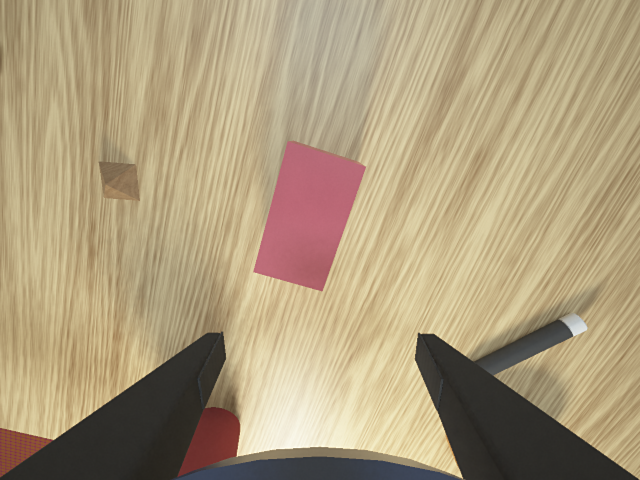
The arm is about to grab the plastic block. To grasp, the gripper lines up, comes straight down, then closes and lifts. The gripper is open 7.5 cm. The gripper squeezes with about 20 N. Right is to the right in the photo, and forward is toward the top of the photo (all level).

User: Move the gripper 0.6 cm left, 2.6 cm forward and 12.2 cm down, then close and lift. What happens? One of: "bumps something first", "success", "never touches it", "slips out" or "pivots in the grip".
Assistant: success
